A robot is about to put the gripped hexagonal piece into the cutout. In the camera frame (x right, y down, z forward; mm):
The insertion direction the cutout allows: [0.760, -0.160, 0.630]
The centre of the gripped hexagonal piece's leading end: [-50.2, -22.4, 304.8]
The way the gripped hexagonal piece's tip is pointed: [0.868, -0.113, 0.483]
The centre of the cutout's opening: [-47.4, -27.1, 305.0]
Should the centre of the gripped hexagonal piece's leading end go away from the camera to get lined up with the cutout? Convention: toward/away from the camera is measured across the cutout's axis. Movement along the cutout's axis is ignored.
No
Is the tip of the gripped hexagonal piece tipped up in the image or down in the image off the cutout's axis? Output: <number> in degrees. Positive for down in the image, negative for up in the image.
3
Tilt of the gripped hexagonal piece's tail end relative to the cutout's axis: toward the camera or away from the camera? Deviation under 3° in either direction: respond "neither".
Away
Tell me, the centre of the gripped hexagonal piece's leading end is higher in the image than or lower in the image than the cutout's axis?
Lower
